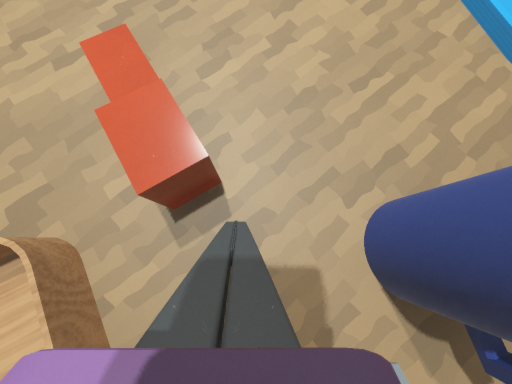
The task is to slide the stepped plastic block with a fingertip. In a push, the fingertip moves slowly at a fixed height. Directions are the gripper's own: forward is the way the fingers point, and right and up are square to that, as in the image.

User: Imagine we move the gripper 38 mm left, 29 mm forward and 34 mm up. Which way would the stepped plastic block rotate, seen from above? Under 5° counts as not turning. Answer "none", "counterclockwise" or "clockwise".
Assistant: none
